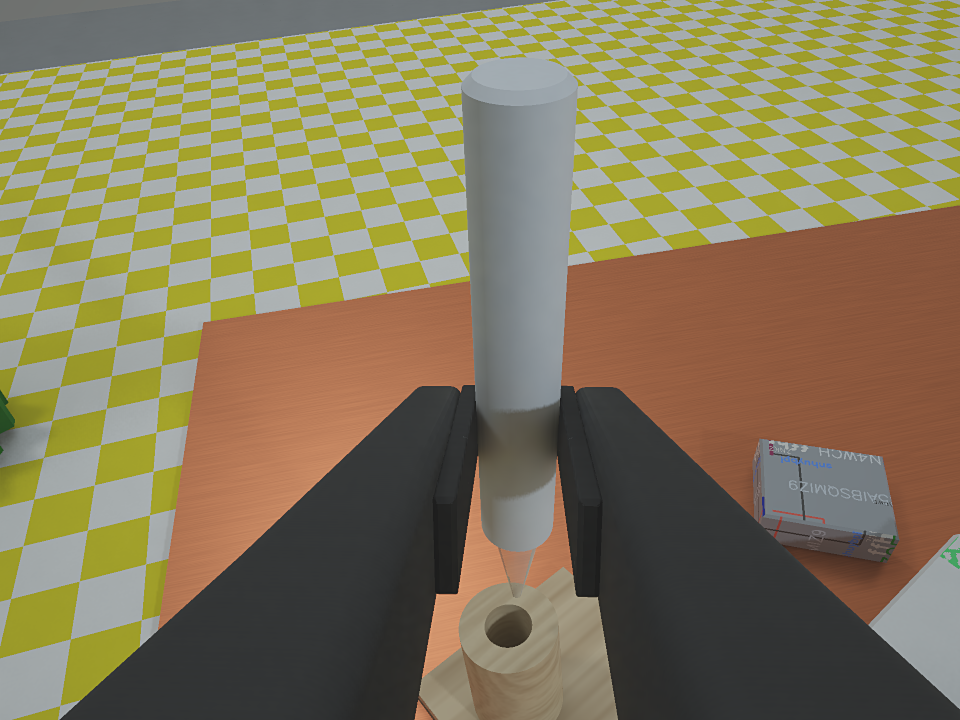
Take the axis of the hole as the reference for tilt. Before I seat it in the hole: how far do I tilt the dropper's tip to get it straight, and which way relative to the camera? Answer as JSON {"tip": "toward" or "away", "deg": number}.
{"tip": "toward", "deg": 2.9}
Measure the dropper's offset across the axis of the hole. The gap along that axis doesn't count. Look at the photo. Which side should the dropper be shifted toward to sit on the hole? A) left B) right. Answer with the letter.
A
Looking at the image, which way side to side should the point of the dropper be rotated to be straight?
Right
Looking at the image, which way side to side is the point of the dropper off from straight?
Left
